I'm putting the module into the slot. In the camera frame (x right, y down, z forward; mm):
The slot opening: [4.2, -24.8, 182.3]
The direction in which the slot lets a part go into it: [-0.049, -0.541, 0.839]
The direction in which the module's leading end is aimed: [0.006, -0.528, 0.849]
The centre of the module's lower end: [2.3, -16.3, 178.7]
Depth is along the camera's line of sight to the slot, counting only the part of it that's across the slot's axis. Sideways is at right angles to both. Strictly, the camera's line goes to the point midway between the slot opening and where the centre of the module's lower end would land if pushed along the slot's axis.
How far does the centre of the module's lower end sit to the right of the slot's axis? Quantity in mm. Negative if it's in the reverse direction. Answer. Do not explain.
-3
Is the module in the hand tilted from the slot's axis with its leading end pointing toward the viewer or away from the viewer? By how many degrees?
Away, 1°
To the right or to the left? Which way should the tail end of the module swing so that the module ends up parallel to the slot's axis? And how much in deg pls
Right, 3°
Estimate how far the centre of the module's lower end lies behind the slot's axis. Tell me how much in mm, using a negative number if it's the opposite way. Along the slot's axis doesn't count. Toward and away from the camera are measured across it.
5
